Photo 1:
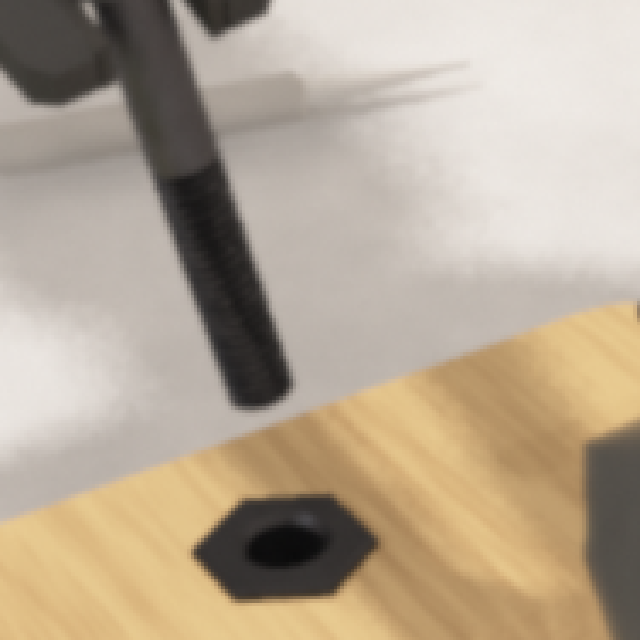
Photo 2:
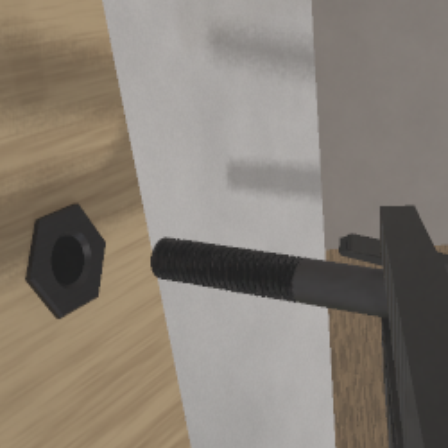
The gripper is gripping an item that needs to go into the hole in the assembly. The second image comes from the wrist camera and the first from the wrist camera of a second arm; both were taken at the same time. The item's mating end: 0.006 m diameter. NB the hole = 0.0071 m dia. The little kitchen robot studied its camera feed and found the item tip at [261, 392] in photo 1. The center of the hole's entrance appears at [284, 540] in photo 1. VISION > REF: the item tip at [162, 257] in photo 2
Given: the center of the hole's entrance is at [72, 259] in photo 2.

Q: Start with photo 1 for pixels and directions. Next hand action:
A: Tilt the item's tail end 9.3° right, pivoting on its tip. Then guide it straight in.
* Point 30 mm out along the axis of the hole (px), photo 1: [244, 243]
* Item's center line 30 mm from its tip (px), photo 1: [154, 71]
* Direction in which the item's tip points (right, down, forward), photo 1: [0.20, 0.73, 0.65]
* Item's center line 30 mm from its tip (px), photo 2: [356, 288]
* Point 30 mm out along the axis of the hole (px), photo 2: [250, 252]
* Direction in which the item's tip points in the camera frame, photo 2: [-0.89, -0.07, 0.45]
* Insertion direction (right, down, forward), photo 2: [-0.91, 0.09, 0.41]
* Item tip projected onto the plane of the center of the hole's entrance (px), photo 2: [72, 261]
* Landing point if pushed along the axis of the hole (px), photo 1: [282, 541]

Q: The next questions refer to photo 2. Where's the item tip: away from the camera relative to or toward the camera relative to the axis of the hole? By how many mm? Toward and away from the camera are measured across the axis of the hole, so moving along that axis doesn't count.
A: Away, 0.2 mm

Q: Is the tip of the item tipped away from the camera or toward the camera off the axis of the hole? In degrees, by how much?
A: Away, 1.3°

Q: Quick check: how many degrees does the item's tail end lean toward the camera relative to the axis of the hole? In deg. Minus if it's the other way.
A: 1.3
